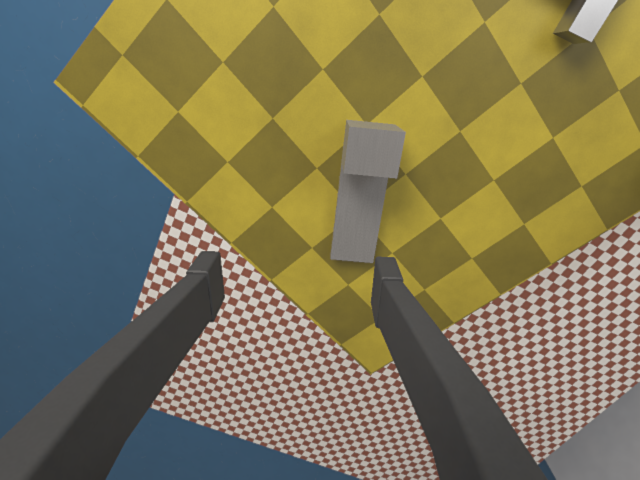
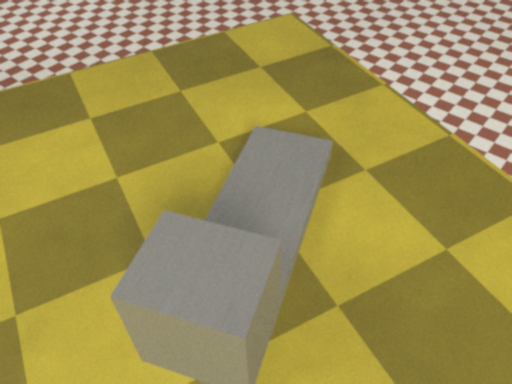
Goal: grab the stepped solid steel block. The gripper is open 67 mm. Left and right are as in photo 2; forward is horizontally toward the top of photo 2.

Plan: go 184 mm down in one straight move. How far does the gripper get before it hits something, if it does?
About 142 mm
